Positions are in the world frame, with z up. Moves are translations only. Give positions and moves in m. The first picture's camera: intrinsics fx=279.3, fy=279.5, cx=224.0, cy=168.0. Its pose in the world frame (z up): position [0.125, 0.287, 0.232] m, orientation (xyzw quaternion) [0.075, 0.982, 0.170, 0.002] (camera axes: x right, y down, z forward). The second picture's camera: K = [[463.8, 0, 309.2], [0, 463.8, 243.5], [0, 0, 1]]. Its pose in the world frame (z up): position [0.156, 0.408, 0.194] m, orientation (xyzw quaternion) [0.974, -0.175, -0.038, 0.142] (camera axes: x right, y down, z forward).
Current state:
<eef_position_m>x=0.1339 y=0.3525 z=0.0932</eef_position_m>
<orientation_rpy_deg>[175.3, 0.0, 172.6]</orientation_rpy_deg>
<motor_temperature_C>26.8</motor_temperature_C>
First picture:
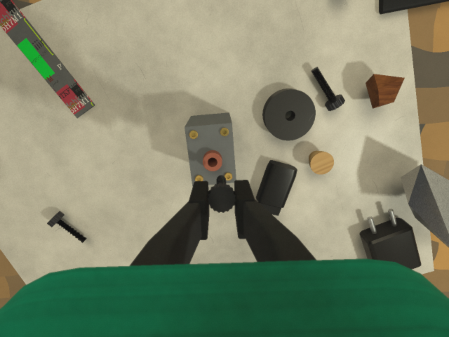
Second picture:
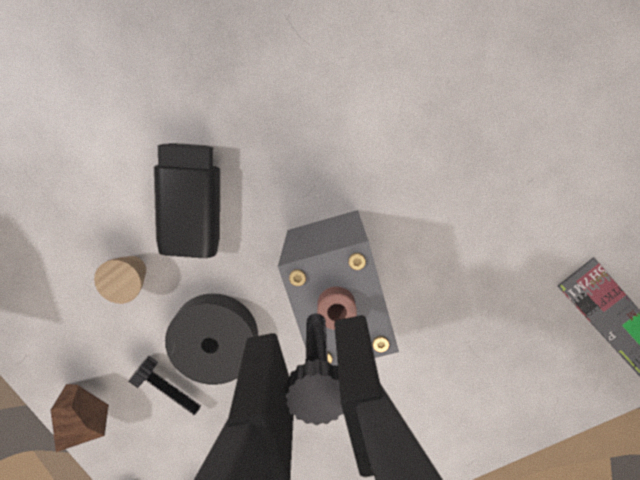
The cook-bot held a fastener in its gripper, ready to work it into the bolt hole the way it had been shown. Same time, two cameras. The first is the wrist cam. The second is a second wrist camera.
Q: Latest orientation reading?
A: [175.3, 0.0, 172.6]
